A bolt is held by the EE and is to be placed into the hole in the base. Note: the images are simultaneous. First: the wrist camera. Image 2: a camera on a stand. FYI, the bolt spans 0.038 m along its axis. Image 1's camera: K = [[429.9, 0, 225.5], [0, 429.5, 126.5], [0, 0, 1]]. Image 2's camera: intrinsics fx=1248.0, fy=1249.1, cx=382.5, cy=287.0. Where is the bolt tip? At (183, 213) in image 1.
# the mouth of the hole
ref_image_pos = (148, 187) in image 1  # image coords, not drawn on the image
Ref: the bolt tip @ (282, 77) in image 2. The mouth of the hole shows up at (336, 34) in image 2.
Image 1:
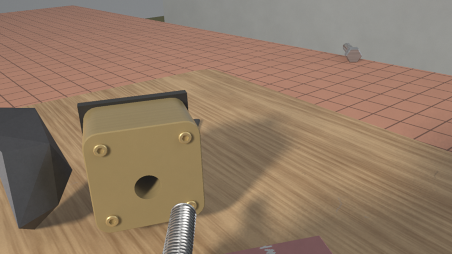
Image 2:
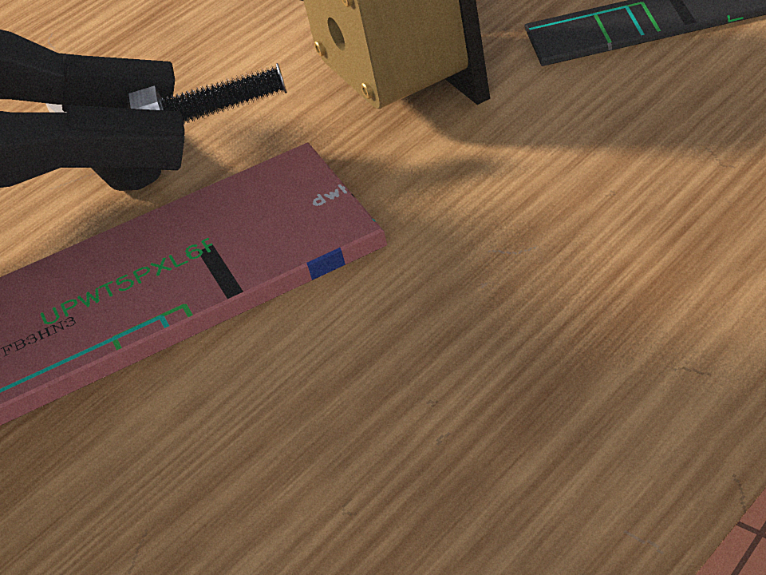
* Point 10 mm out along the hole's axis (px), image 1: (151, 202)
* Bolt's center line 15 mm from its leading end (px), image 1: (178, 245)
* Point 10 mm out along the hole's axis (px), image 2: (302, 49)
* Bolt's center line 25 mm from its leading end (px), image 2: (185, 107)
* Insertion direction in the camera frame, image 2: [0.86, -0.44, 0.25]
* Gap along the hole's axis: 19.5 mm
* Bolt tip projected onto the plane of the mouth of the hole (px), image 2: (351, 46)
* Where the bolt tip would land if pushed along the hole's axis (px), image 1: (172, 182)
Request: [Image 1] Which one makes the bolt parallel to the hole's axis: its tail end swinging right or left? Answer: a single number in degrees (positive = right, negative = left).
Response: 16
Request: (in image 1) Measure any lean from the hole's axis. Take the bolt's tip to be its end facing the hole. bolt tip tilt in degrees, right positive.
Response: 16
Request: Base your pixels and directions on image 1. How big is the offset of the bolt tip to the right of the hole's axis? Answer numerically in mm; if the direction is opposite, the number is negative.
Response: 8.4
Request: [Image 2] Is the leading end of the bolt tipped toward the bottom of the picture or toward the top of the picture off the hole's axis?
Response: Down
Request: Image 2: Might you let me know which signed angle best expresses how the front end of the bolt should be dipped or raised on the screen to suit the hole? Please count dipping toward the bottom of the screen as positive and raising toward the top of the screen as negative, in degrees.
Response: -7°
